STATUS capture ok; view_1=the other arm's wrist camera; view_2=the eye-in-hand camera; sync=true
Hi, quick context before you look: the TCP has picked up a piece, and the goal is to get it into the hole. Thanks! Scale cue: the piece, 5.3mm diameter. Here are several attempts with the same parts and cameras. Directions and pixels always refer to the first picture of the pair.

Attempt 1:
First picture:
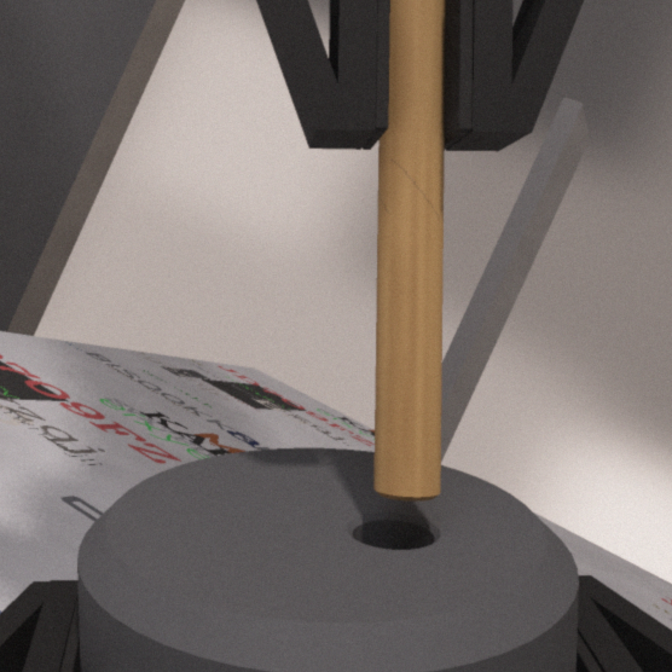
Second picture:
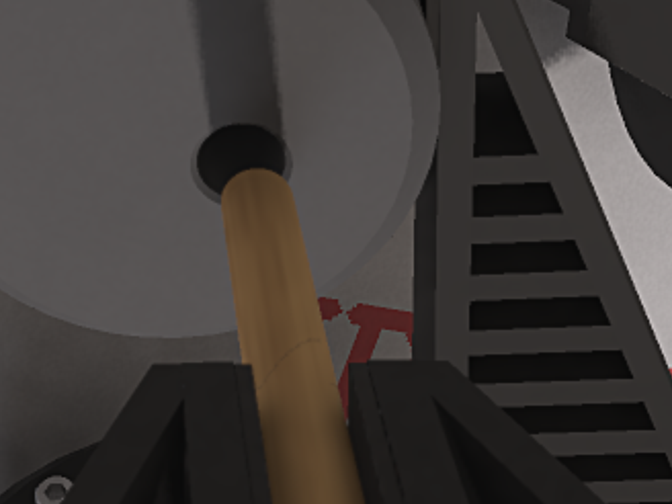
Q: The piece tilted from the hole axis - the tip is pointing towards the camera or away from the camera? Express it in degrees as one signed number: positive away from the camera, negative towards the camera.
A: -9.3

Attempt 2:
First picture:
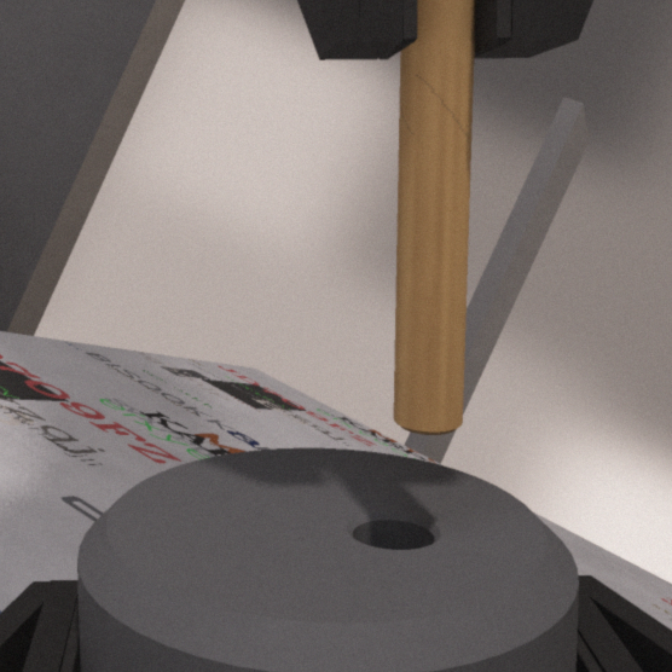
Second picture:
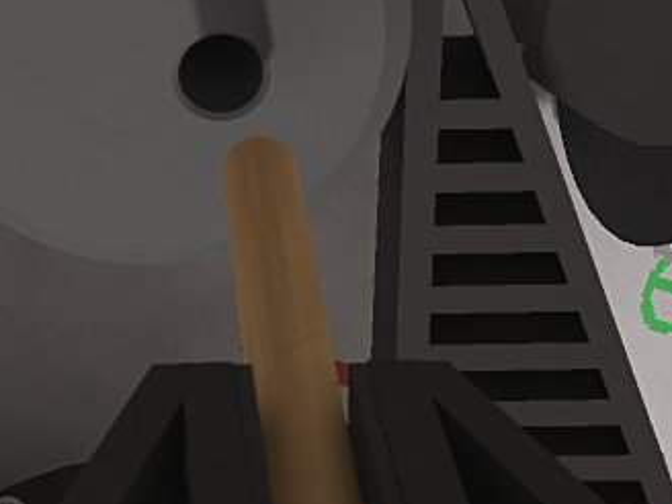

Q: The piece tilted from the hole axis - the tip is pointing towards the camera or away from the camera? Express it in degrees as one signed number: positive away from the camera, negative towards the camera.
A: 3.1
